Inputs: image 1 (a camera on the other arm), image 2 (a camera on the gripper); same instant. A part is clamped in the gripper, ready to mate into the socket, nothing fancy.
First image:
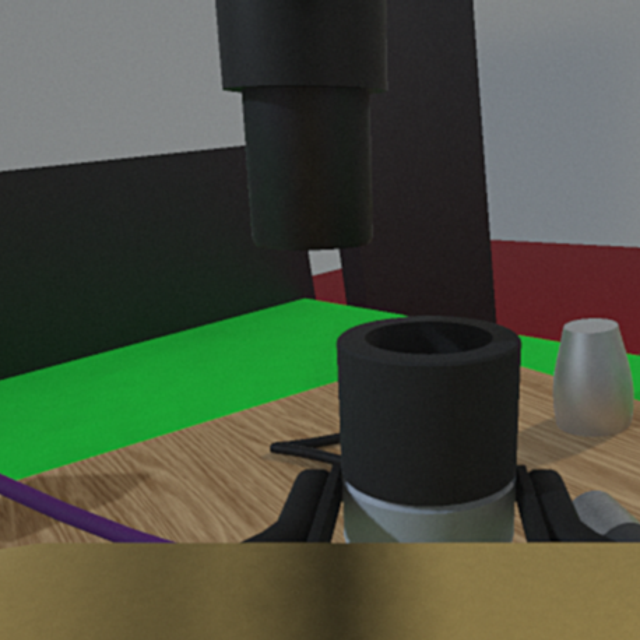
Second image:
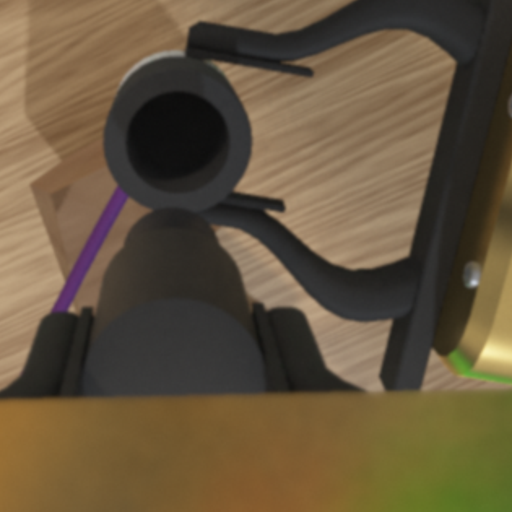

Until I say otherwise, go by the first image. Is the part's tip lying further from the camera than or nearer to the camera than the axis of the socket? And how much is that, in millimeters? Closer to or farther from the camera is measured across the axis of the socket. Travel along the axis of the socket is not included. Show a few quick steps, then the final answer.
Leading end at [313, 242], socket at [428, 336]
Gap along the axis ≈ 14.1 mm
Pushed straight in, it lands at [318, 339]
Its miss has a component of 0.3 px nearer to the camera
Scale that way ≈ 1.74 px/mm
Offset = 0.3 / 1.74 = 0.2 mm
=> 0.2 mm nearer

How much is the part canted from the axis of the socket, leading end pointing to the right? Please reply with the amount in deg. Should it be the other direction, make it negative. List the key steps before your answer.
Leading end at [313, 242]
20 mm back along its center line: [306, 91]
If it were straight, that would be at [306, 91]
The difference has a component of 0.0 px to the left
At about 7.58 px/mm, that's 0.0 / 7.58 = 0.0 mm
Its rear end leans asin(0.0 / 20) = 0° that way
=> 0

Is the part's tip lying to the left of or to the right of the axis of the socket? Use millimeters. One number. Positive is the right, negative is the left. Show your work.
Leading end at [313, 242], socket at [428, 336]
Gap along the axis ≈ 14.1 mm
Pushed straight in, it lands at [318, 339]
Its miss has a component of 110.7 px to the left
Scale that way ≈ 6.74 px/mm
Offset = 110.7 / 6.74 = 16.4 mm
=> -16.4
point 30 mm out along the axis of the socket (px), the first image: [428, 124]
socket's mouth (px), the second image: [177, 143]
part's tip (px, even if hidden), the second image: [171, 252]
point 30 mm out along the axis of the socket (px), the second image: [180, 183]
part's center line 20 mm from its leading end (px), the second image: [172, 296]
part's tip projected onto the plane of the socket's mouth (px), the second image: [171, 228]

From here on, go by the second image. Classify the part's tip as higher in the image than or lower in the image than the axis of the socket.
lower
